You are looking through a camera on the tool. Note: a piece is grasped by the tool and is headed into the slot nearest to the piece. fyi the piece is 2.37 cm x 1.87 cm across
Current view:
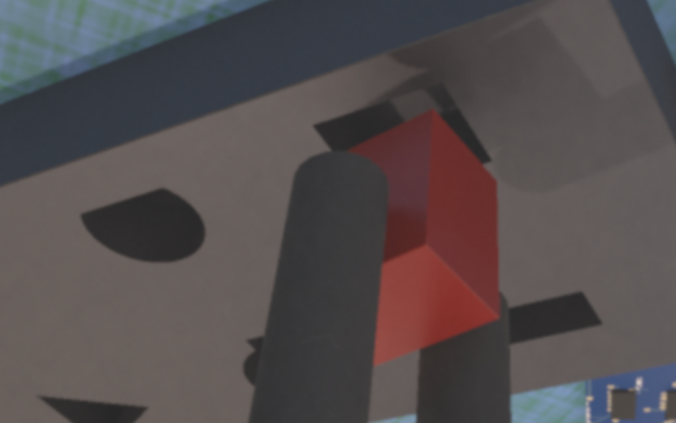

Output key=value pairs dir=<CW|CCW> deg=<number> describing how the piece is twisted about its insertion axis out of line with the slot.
dir=CCW deg=7.9
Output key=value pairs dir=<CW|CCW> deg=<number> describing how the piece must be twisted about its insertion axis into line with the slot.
dir=CW deg=7.9
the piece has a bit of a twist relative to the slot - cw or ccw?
ccw
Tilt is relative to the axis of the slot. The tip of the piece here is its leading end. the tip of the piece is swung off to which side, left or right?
left
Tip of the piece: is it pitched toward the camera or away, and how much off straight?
Away, 2.7°
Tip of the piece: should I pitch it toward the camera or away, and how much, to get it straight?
Toward, 2.7°
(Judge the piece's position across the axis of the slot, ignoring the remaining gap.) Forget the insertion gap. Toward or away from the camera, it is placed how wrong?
Too much toward the camera
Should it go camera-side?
No.
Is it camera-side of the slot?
Yes.
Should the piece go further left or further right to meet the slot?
left
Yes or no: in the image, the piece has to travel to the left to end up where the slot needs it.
Yes
